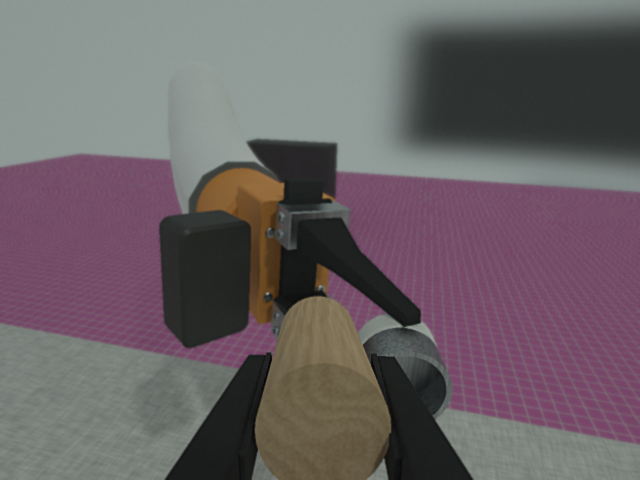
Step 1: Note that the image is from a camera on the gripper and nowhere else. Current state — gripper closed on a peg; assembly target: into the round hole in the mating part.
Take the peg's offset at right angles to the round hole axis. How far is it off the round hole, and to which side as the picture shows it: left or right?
21.4 mm to the left
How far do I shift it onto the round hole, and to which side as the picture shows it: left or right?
21.4 mm to the right
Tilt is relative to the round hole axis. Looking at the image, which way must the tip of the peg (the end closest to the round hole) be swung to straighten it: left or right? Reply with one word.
right
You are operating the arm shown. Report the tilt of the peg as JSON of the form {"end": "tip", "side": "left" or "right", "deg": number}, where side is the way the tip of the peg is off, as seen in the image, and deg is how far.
{"end": "tip", "side": "left", "deg": 5}
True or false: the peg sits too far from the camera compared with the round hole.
False
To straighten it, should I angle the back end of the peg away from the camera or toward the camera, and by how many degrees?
Away from the camera, 15 degrees
